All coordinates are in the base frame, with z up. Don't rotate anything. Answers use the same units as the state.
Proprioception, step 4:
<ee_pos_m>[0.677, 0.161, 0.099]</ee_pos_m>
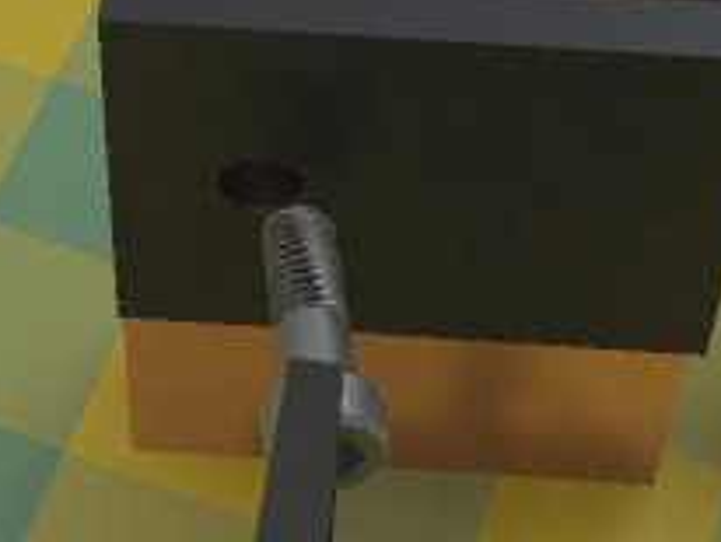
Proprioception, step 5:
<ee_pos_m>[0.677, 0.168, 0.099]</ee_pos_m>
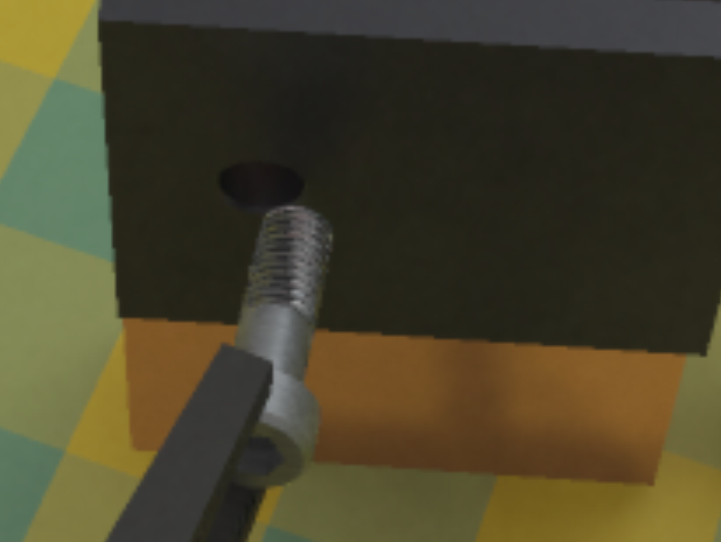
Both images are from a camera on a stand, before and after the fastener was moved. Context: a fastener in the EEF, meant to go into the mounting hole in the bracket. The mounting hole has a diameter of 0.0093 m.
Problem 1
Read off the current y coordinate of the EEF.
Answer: 0.168 m
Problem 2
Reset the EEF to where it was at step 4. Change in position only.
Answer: [0.000, -0.007, 0.000]
